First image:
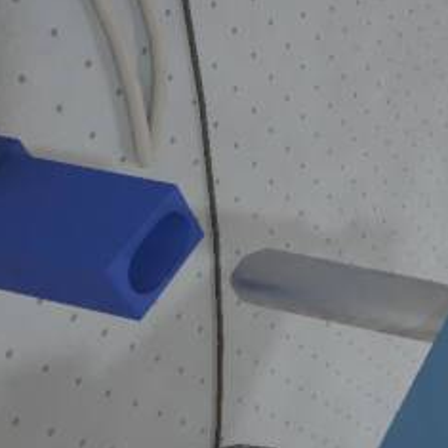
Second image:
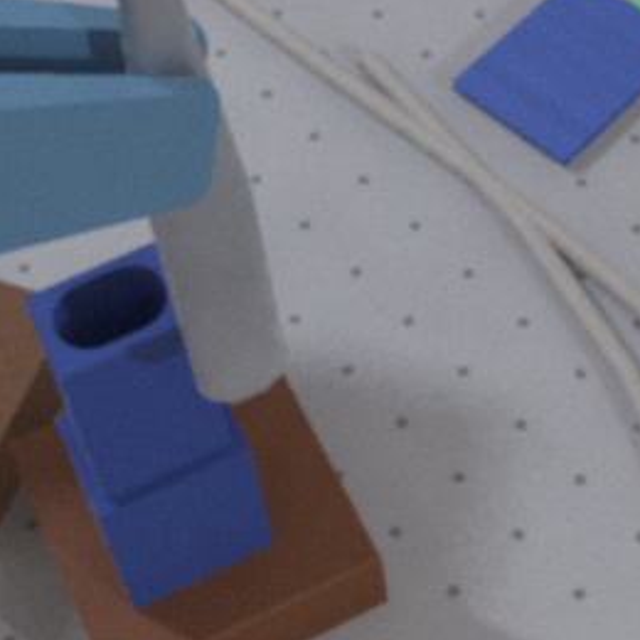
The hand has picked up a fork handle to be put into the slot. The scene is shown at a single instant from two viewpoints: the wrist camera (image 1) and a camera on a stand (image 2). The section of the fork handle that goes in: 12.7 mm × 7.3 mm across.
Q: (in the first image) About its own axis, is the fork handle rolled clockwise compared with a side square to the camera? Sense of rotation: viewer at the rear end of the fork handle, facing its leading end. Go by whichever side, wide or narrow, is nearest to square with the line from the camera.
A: yes

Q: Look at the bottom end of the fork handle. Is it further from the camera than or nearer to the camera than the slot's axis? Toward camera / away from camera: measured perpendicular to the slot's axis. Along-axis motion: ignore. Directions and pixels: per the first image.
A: further

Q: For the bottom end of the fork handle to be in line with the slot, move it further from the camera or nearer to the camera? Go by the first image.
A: nearer

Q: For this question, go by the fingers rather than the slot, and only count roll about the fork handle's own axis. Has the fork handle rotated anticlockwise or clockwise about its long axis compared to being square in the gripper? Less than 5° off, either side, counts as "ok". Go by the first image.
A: anticlockwise

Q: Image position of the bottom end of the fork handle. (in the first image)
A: (240,271)

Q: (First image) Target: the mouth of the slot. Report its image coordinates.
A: (160,252)

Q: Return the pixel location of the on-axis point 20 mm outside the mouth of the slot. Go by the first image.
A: (256,272)

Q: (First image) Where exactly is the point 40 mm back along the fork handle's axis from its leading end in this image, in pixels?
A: (415,308)

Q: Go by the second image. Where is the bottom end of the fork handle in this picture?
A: (245,383)

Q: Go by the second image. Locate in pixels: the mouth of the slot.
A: (110,306)

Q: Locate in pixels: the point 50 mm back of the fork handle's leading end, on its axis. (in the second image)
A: (190,163)

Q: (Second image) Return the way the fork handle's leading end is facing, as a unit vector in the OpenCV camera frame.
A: [0.05, 0.63, 0.78]

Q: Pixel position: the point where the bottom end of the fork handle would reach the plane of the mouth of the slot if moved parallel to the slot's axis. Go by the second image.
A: (247,389)

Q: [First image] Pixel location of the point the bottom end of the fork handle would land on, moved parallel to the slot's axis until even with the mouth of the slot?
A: (233,270)
